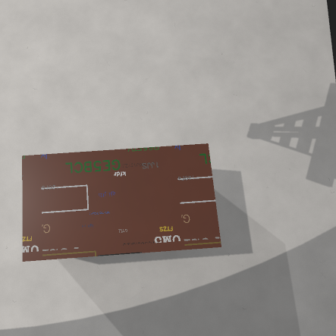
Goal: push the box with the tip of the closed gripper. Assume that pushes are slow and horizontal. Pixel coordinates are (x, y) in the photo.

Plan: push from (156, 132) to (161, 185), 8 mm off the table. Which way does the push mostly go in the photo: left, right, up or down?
down

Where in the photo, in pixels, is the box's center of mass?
(119, 205)

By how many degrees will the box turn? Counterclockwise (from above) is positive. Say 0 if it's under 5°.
-23
